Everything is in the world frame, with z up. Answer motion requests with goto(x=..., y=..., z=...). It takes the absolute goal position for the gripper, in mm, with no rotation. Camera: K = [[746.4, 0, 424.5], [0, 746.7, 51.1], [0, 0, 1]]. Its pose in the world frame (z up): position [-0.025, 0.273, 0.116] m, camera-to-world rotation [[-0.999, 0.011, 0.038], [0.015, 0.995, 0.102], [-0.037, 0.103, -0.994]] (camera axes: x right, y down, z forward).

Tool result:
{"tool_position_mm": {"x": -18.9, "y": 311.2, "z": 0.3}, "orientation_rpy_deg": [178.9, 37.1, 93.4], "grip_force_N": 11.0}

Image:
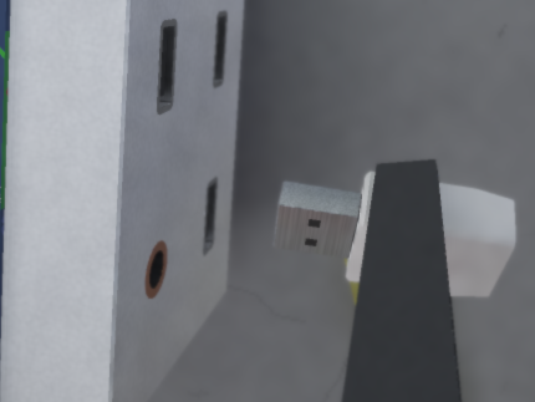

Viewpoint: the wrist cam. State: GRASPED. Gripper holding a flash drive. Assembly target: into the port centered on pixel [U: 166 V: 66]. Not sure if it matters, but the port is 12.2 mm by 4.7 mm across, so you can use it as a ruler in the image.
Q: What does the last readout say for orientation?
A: [178.9, 37.1, 93.4]

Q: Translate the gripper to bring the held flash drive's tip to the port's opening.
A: goto(x=-2.5, y=288.3, z=-0.6)

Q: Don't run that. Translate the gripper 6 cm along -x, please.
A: goto(x=-78.9, y=311.2, z=0.3)
